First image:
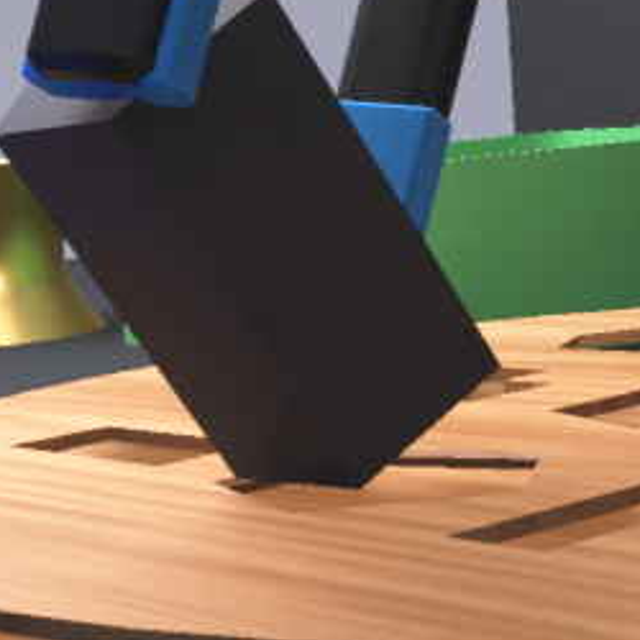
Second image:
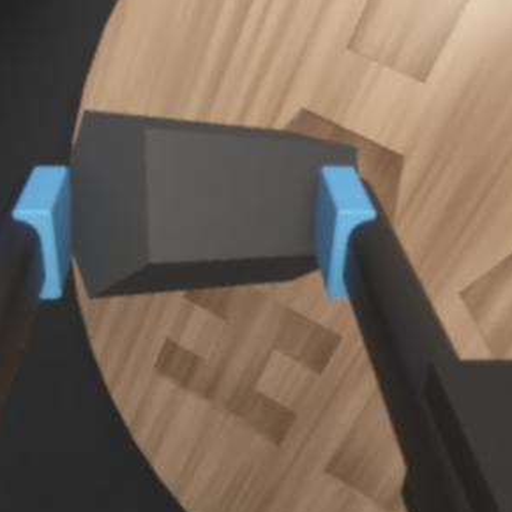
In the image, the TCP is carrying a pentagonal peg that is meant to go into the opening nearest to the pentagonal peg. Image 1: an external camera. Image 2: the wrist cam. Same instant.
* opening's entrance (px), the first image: (386, 475)
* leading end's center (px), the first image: (366, 396)
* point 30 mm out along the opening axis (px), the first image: (368, 229)
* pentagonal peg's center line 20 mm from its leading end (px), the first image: (284, 270)
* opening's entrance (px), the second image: (319, 196)
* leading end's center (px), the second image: (306, 203)
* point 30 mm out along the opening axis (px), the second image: (287, 241)
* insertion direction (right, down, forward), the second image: [0.38, -0.32, 0.87]
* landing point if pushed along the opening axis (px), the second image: (316, 190)
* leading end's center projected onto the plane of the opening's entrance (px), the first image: (372, 477)
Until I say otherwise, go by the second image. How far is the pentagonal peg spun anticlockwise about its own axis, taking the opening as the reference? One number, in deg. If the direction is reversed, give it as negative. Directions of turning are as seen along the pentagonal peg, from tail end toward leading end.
19.3
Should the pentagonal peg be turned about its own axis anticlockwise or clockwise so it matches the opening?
clockwise
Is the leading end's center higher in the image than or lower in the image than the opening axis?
higher
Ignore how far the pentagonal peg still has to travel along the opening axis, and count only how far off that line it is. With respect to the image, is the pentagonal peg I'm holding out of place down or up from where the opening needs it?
up
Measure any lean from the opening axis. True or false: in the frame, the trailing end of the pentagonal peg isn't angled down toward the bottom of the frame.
True
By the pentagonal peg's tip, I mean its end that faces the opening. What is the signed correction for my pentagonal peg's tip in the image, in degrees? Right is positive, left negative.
-31.6°
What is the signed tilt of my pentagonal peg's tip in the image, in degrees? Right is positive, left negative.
31.6°
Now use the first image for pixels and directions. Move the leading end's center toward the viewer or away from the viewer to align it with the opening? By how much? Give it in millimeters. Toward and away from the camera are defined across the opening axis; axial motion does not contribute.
0.2 mm away
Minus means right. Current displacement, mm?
1.6 mm
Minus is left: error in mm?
-1.6 mm
